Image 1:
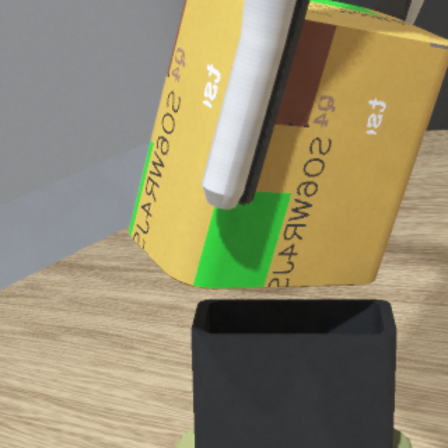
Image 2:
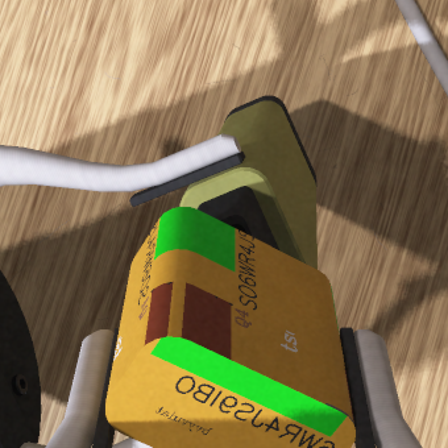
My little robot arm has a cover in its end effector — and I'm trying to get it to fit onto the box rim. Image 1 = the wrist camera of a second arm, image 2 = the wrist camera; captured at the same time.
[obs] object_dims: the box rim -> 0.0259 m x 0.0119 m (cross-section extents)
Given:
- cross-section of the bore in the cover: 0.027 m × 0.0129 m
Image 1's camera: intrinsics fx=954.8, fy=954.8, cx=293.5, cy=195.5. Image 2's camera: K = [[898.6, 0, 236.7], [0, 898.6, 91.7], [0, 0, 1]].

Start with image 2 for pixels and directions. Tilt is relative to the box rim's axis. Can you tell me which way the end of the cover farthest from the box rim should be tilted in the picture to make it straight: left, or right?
Left
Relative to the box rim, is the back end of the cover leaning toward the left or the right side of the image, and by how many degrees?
Toward the right side, 8 degrees
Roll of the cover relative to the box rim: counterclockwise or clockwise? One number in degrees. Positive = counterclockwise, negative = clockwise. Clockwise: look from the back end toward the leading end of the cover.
35
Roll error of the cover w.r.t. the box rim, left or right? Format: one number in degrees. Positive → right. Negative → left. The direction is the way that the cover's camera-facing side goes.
-35
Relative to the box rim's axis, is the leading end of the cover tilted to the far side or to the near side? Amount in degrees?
14° to the near side
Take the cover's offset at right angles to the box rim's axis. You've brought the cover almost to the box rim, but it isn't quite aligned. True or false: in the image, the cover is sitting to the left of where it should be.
True
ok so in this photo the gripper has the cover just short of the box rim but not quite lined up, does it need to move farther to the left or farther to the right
farther to the right
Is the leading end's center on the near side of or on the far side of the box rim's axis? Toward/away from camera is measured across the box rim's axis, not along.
Near side
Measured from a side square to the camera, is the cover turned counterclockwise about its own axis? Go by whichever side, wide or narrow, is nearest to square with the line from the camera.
No
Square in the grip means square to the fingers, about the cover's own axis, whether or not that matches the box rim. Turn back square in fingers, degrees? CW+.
-30°
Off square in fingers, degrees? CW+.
+30°
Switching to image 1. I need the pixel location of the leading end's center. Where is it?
[256, 255]
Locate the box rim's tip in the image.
[294, 316]
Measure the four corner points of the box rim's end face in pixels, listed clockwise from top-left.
[198, 299], [389, 299], [398, 336], [189, 336]
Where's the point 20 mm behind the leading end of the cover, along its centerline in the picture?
[298, 109]
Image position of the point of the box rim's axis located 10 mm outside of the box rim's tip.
[294, 244]
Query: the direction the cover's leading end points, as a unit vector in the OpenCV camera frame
[-0.27, 0.91, 0.31]
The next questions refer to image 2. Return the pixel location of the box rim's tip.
[240, 291]
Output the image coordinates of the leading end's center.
[231, 279]
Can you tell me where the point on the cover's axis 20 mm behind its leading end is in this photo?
[231, 360]
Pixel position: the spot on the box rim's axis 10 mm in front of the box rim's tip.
[235, 312]
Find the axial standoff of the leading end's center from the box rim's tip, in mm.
8.0
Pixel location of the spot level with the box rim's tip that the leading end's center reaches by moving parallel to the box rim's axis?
[235, 263]
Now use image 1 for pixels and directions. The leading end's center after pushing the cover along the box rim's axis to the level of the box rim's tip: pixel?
[257, 312]
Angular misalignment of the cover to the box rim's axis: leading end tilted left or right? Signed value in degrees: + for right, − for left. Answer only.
-16
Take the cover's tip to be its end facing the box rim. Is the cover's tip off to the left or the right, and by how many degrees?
The left, 16°
